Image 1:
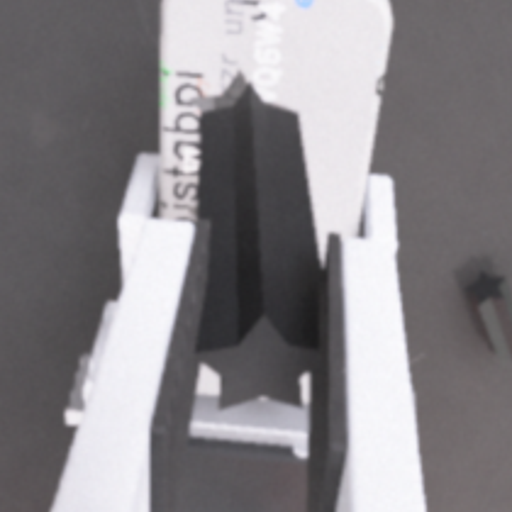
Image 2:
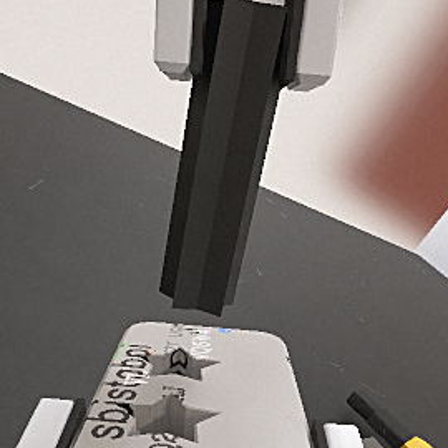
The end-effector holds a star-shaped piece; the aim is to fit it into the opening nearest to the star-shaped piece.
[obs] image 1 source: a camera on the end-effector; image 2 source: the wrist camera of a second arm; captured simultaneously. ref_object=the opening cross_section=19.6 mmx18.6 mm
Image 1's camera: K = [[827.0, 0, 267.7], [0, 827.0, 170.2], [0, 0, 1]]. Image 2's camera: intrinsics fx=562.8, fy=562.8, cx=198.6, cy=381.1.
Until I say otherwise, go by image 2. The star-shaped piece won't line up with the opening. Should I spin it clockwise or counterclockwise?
Spin it 3.1° clockwise.

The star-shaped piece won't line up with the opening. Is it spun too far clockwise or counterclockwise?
It's spun 3.1° too far counterclockwise.

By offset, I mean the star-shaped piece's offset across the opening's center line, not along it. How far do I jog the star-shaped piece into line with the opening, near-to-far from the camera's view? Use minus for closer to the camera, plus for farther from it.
-5.7 mm

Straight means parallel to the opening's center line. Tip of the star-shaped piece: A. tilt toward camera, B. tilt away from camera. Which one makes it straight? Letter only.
A

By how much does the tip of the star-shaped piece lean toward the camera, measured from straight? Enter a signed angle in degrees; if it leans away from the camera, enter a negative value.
-2.3°

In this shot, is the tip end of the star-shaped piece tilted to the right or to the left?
It's tilted to the left.

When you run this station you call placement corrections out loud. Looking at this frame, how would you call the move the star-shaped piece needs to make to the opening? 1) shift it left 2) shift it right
1

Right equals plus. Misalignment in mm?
3.3 mm
